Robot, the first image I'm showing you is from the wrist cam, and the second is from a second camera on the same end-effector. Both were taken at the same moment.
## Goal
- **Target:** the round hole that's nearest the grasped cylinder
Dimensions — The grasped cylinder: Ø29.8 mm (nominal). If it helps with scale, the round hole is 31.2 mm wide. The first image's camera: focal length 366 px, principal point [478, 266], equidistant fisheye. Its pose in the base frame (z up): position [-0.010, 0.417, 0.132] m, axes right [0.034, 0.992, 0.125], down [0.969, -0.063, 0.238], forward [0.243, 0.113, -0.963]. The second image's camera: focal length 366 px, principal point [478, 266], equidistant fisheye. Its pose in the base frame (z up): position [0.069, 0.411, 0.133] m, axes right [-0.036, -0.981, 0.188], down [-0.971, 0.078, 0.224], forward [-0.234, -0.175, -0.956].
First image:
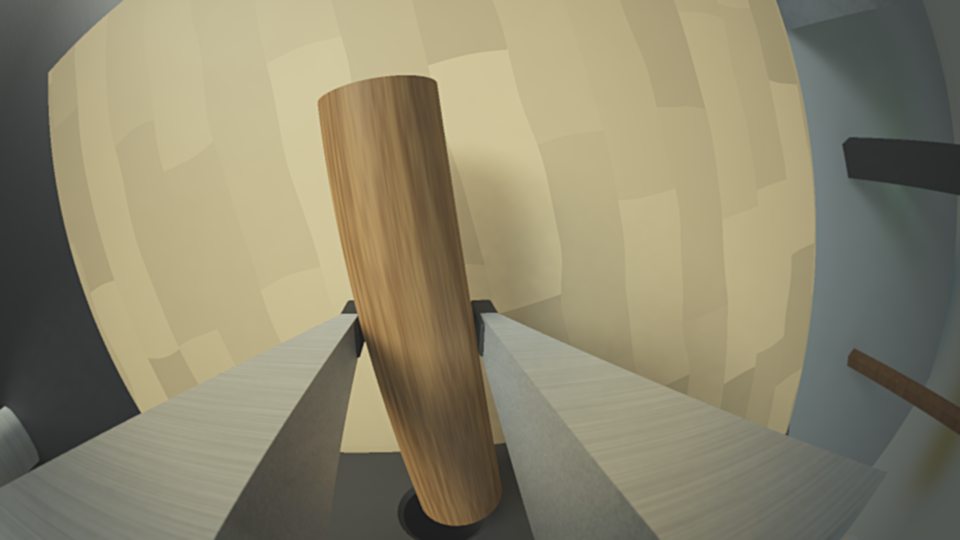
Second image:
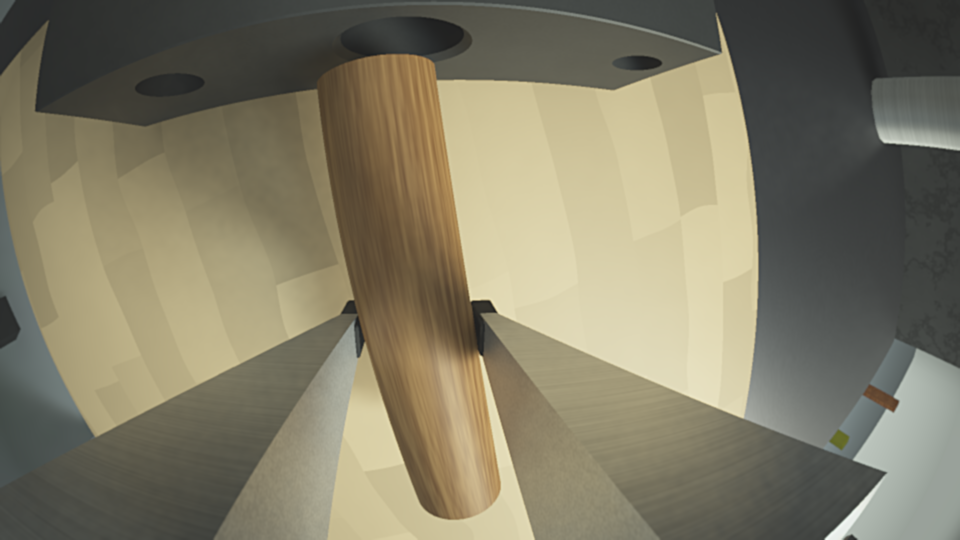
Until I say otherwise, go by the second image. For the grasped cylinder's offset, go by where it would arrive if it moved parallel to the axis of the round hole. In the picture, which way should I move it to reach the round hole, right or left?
right

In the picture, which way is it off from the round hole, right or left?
left

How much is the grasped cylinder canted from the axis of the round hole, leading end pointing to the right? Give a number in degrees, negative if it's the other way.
-6

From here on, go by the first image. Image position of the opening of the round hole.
[444, 509]

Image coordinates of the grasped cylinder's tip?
[460, 493]

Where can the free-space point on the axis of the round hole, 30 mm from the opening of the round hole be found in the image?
[436, 454]

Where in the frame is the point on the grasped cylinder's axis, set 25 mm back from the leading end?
[447, 446]

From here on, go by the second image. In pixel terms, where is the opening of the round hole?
[402, 45]

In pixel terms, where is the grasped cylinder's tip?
[375, 76]

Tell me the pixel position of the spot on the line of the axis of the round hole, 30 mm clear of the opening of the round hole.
[404, 159]

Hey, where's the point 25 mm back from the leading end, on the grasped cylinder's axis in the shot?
[389, 171]

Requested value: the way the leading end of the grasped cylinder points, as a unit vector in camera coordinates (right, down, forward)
[-0.14, -0.96, -0.24]

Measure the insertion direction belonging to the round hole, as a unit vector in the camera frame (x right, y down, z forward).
[-0.04, -0.97, -0.23]

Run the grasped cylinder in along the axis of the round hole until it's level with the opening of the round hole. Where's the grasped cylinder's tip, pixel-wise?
[375, 47]

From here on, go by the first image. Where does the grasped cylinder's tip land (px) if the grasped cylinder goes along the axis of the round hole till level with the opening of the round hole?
[462, 506]

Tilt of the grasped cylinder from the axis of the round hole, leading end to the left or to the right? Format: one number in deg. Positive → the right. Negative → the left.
+6
